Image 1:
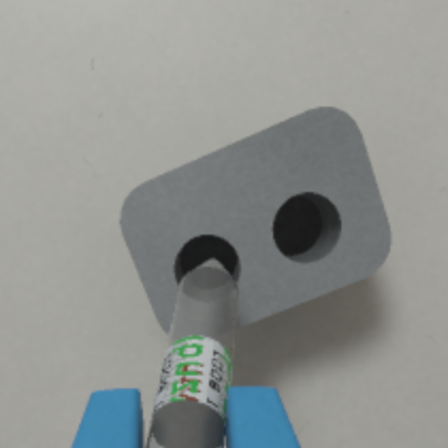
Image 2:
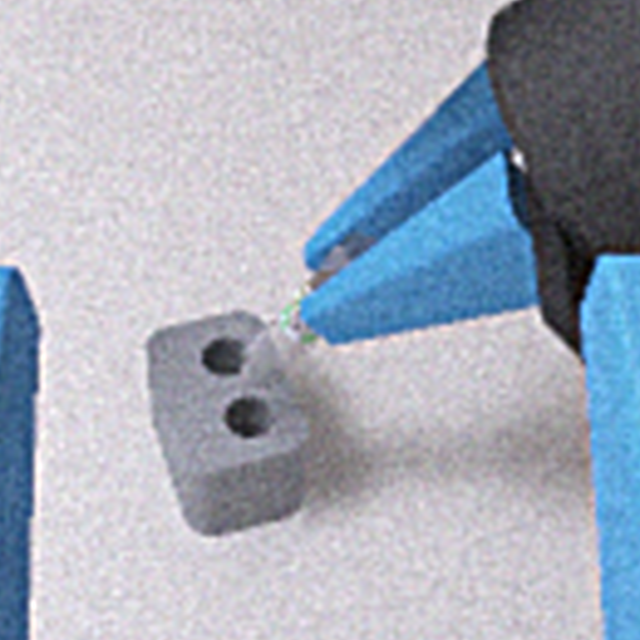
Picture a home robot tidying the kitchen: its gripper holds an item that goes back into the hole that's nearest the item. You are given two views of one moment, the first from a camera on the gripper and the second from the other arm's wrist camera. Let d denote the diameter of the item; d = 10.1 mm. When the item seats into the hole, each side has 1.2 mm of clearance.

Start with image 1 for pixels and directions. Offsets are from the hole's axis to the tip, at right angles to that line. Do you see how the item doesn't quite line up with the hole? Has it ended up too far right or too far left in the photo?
It's ended up too far right.

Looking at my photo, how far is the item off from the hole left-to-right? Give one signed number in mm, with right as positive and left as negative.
+1.0 mm

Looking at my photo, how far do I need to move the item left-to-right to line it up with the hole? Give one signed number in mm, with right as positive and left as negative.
-1.0 mm

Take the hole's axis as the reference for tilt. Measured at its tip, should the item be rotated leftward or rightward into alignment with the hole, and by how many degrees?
Leftward, 3.9°

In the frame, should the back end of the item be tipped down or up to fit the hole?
up

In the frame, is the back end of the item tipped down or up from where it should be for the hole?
down

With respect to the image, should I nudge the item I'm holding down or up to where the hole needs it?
down

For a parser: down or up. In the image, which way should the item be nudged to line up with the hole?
down

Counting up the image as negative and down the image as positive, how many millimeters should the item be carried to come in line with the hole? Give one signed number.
+1.3 mm
